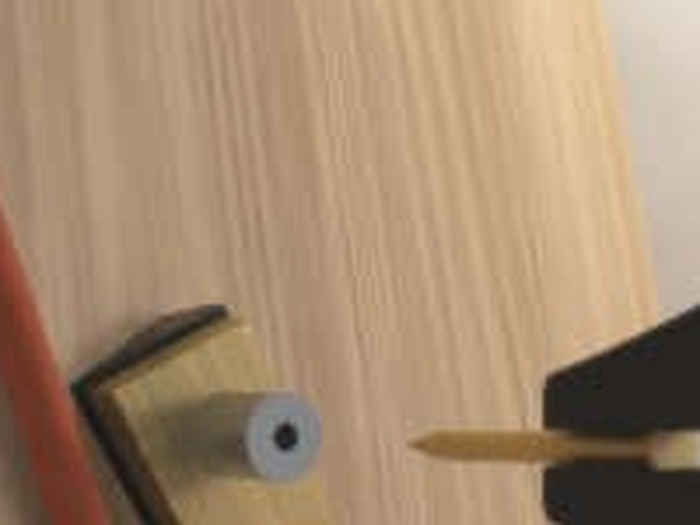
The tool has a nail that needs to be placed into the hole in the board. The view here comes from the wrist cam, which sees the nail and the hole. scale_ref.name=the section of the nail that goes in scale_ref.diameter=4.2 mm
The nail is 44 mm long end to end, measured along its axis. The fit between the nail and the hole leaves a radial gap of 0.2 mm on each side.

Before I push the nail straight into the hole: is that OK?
Yes. It's lined up and straight, so slide it straight in.

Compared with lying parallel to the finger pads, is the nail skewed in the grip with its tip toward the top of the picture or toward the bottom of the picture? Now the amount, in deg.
0°
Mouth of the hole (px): [286, 437]
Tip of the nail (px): [409, 444]
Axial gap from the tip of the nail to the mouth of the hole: 27.2 mm
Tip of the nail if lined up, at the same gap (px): [409, 444]
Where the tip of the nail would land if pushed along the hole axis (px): [285, 437]
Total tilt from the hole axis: 2°
